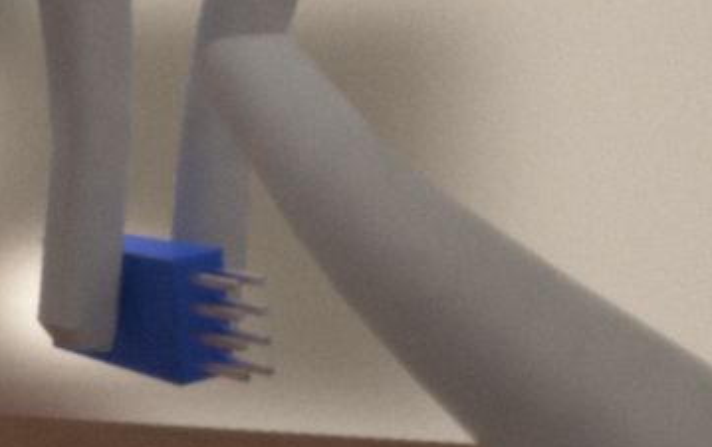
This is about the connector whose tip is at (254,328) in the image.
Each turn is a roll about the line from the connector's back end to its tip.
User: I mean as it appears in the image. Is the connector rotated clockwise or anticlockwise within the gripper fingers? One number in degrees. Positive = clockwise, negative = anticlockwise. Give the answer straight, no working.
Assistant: -13

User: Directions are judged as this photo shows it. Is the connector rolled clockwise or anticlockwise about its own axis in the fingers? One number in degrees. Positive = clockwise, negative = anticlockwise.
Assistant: -13

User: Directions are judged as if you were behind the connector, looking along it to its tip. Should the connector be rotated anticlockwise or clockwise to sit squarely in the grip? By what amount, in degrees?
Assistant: 13° anticlockwise
